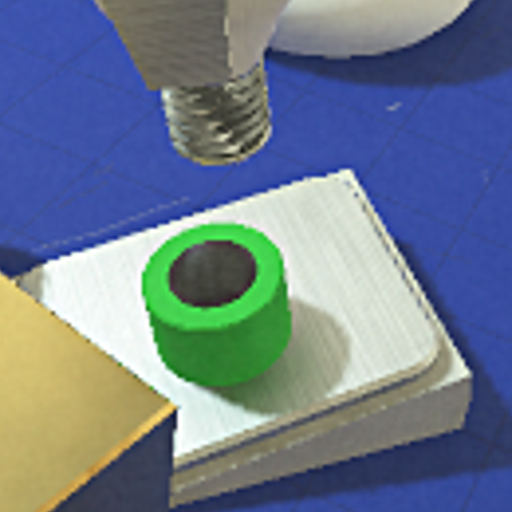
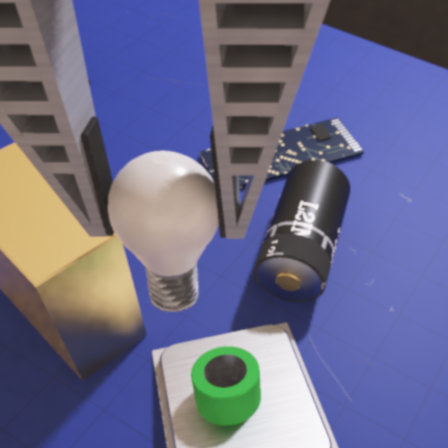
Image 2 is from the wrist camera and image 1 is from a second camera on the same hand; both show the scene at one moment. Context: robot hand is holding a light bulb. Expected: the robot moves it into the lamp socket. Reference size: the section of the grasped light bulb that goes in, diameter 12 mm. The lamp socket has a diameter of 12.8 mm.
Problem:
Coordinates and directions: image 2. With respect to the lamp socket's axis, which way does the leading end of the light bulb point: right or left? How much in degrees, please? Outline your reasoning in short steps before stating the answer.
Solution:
Leading end at x=174, y=296
30 mm back along its center line: x=163, y=193
If it were straight, that would be at x=155, y=192
The difference has a component of 8.6 px right
At about 4.82 px/mm, that's 8.6 / 4.82 = 1.8 mm
Its back end leans asin(1.8 / 30) = 3° that way, so its leading end points left
Answer: 3° left

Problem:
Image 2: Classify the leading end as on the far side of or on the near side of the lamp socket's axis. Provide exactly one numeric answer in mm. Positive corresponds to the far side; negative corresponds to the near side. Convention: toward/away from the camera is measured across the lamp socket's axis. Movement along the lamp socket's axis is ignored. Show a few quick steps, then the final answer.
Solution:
Image 2: leading end at x=174, y=296, lamp socket at x=225, y=370
Image 1: leading end at x=221, y=135, lamp socket at x=212, y=272
Let g be the gap along the axis, d the offset away from image 2's camera, and s the offset to the right in image 2
s ≈ -10.4 mm
In image 2 it looks 19.6 mm out along the axis: 0.65 g + 0.76 d + 0.04 s = 19.6
In image 1 it looks 4.1 mm across the axis (right is positive): -1.0 d - 0.09 s = 4.1
Solving: g = 34.5 mm, d = -3.2 mm
Answer: -3.2

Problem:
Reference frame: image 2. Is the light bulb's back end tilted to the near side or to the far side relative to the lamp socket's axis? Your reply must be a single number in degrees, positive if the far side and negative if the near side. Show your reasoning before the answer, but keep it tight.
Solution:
If it were straight, the light bulb would be seen about 48° from end-on
It's seen about 47° from end-on
Its back end leans 48 - 47 = 1° to the near side, so its leading end points to the far side
Answer: -1
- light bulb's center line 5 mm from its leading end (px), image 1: x=216, y=102
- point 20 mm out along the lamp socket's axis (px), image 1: x=192, y=173
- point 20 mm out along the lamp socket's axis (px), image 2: x=219, y=322
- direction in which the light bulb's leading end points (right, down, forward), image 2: [-0.06, 0.73, 0.68]
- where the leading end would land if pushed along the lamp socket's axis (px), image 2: x=190, y=385
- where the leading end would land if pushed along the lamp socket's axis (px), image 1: x=253, y=320

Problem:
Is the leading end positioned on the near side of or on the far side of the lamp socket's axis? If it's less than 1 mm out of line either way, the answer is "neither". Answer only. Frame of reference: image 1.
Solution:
near side

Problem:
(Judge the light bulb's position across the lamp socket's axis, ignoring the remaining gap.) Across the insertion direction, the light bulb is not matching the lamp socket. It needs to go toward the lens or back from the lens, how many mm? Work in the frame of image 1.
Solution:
Back from the lens, 10.0 mm.
